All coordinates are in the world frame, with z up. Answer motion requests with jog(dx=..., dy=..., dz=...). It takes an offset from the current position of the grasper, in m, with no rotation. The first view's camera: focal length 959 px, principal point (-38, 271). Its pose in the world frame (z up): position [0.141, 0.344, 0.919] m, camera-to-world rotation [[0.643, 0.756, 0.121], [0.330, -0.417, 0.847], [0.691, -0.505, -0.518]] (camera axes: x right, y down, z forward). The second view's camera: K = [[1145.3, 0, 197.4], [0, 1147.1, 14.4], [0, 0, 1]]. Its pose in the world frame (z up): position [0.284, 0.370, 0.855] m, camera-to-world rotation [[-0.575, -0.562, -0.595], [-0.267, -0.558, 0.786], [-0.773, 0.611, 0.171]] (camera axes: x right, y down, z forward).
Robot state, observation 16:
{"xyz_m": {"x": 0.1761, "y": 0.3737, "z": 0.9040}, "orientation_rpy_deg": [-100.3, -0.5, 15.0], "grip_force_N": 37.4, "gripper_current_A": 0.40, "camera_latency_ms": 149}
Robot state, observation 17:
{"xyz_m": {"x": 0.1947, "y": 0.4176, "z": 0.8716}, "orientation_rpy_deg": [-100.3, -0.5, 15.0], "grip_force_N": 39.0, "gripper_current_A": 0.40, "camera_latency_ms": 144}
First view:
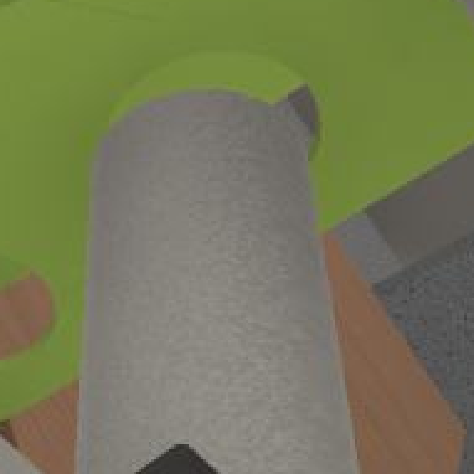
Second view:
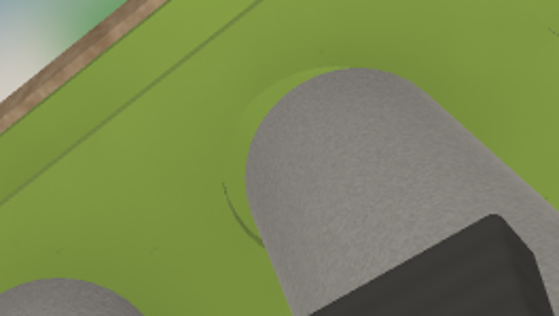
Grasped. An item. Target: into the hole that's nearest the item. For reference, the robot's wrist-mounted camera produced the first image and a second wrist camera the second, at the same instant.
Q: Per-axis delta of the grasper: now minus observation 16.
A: {"x": 0.0186, "y": 0.0439, "z": -0.0324}

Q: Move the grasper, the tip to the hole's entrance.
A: jog(dx=-0.0007, dy=0.0023, dz=0.0024)
